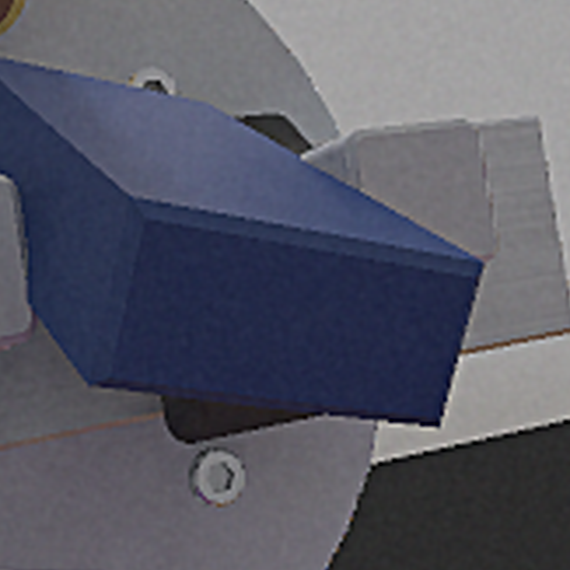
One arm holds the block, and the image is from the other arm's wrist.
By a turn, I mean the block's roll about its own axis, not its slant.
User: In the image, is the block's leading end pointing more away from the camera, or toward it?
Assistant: Toward

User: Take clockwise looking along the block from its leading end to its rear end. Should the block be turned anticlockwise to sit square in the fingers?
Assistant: Yes
